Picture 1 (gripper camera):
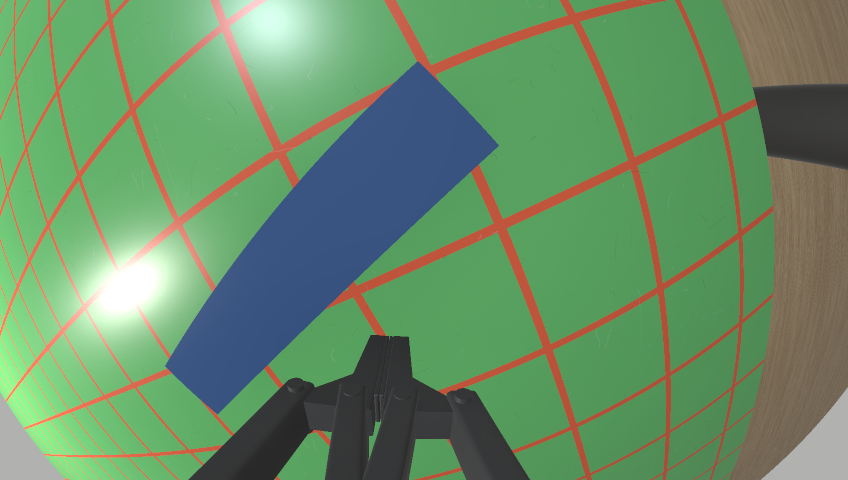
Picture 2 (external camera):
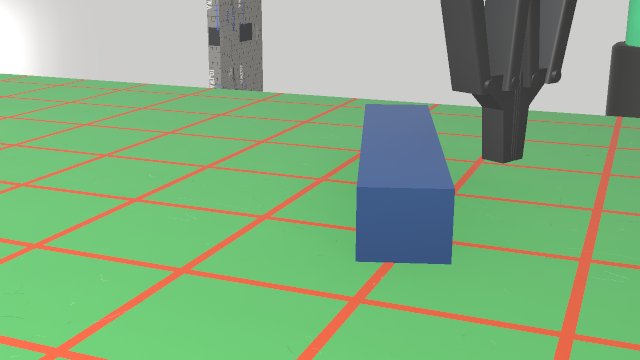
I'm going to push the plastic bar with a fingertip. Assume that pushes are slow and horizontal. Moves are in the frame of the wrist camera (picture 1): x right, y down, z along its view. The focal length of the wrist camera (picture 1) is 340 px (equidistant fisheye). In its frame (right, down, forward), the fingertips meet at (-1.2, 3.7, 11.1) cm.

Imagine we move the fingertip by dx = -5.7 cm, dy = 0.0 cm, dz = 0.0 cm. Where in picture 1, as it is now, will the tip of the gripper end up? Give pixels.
(240, 339)

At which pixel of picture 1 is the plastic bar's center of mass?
(290, 272)

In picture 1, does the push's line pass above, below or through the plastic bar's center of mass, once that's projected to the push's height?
Below it

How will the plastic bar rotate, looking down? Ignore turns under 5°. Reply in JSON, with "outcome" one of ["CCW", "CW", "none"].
{"outcome": "CW"}

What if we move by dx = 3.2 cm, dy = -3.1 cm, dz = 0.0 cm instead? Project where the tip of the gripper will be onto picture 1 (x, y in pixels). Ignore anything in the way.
(484, 259)
